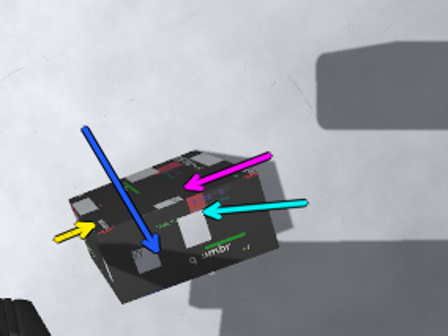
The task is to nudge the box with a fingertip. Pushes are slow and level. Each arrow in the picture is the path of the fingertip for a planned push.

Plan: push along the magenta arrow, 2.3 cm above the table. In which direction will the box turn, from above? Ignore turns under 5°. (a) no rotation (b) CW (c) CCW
c
